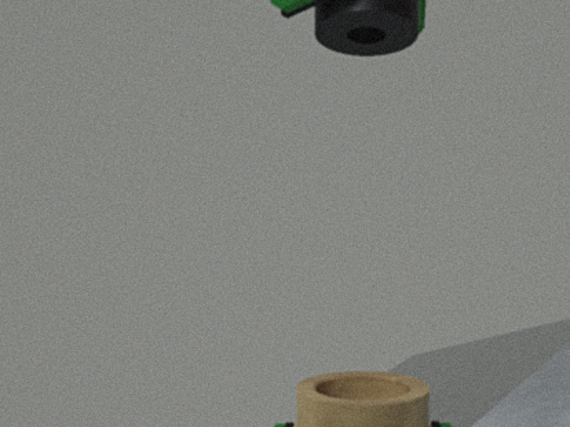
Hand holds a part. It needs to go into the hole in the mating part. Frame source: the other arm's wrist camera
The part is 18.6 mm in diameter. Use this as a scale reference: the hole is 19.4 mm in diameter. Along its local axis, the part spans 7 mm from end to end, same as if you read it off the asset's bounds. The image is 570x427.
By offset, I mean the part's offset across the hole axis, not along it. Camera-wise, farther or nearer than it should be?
Nearer
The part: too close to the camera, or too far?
Too close
